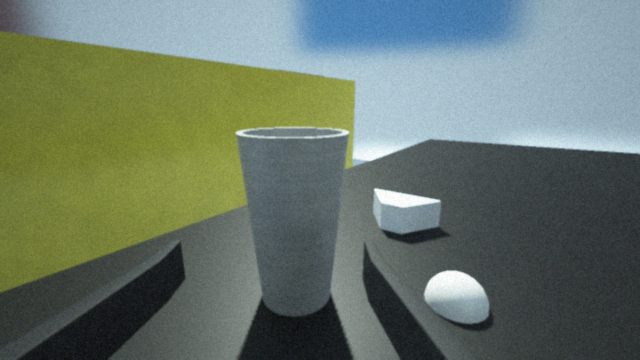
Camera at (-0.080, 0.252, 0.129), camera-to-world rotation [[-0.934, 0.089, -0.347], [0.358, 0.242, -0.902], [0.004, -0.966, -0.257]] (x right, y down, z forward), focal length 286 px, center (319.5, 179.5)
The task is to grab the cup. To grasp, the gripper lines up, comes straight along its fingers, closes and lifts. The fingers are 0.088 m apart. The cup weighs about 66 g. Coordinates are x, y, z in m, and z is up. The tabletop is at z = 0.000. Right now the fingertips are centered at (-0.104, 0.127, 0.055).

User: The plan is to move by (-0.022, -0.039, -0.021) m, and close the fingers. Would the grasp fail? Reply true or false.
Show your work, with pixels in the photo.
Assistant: Open fingertips: (228, 252) and (362, 252)
Their height above the table: 0.035 m
Way in: clear.
The fingers overlap it by 0.022 m from their tips.
Width at the pads: 0.053 m
Once gripped, the pads press on it about 20° from head-on.
Weight: about 66 g
Center of mass: (295, 219)
The pads can hold that.
Answer: false
